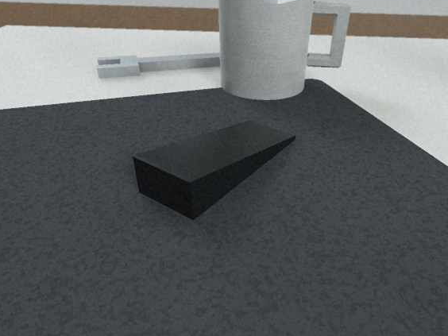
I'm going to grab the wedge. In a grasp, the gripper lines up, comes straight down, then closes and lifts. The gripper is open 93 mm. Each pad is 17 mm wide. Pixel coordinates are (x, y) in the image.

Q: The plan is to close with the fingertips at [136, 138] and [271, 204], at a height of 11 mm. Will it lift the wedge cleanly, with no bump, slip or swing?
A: Yes.
